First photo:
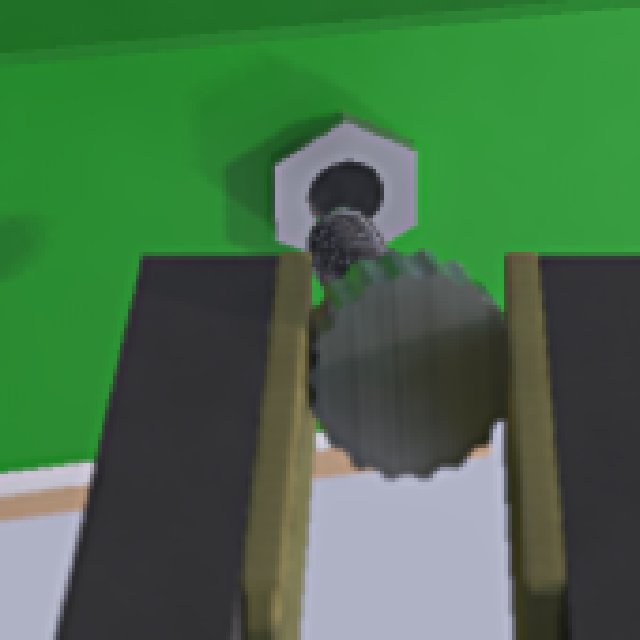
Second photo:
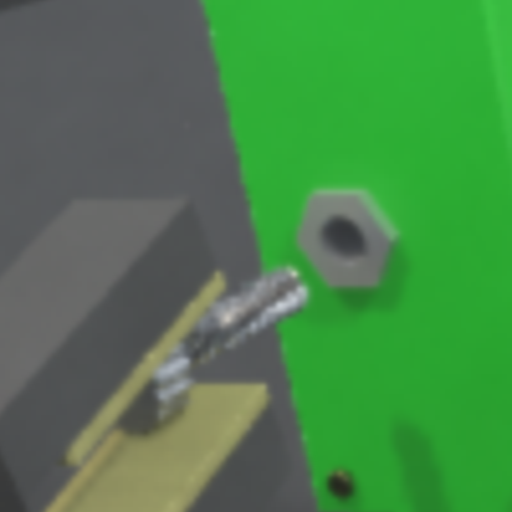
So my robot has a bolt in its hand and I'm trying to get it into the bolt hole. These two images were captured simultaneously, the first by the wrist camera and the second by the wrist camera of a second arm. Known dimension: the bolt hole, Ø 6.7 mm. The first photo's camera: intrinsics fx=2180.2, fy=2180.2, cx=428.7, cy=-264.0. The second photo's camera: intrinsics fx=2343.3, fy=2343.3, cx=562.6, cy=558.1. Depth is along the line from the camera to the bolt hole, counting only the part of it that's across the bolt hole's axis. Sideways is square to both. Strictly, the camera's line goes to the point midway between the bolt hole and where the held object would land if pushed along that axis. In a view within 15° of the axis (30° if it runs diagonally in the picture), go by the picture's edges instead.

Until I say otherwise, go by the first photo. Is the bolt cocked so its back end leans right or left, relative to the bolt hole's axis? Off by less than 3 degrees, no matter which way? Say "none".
right
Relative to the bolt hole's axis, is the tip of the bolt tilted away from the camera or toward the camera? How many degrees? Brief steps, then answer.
Tip at [341, 244]
20 mm back along its center line: [389, 330]
If it were straight, that would be at [389, 390]
The difference has a component of 51.6 px toward the camera
At about 11.87 px/mm, that's 51.6 / 11.87 = 4.3 mm
Its back end leans asin(4.3 / 20) = 12° that way, so its tip points away from the camera
Answer: away, 12 degrees
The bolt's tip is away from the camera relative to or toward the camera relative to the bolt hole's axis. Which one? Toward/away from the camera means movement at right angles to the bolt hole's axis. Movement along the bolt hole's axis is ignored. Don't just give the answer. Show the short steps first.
The first photo: tip at [341, 244], bolt hole at [346, 195]
The second photo: tip at [290, 289], bolt hole at [343, 241]
Let g be the gap along the axis, d the offset away from the first photo's camera, and s the offset to the right in the first photo
s ≈ -1.6 mm
In the first photo it looks 3.4 mm out along the axis: 0.52 g + 0.85 d + 0.01 s = 3.4
In the second photo it looks 8.7 mm out along the axis: 0.6 g - 0.77 d - 0.2 s = 8.7
Solving: g = 10.7 mm, d = -2.5 mm
Answer: toward
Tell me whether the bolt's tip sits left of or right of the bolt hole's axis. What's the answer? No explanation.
left
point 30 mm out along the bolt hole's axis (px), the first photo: [417, 403]
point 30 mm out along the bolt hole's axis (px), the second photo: [216, 333]
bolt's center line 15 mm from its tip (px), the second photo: [203, 333]
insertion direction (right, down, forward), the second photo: [0.41, -0.46, 0.79]
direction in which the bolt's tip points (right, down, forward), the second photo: [0.61, -0.43, 0.67]
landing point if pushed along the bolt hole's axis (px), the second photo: [333, 257]
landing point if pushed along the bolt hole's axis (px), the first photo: [320, 177]
